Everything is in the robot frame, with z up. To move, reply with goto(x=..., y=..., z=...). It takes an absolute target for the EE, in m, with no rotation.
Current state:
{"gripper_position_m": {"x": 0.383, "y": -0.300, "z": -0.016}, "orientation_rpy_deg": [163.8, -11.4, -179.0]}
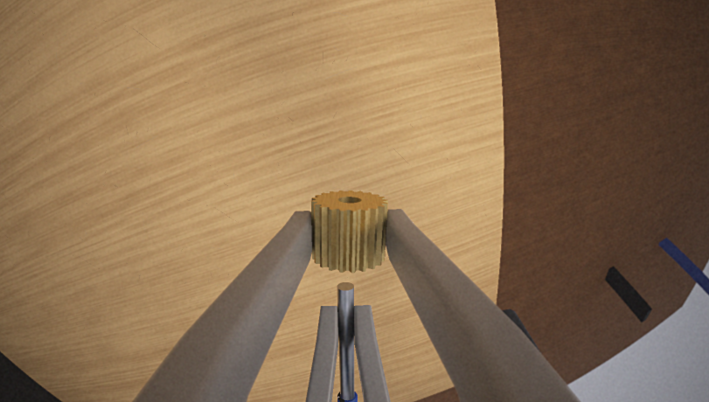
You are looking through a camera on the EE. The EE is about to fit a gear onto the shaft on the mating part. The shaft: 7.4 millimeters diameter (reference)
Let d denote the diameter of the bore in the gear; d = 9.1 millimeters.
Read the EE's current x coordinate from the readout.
0.383
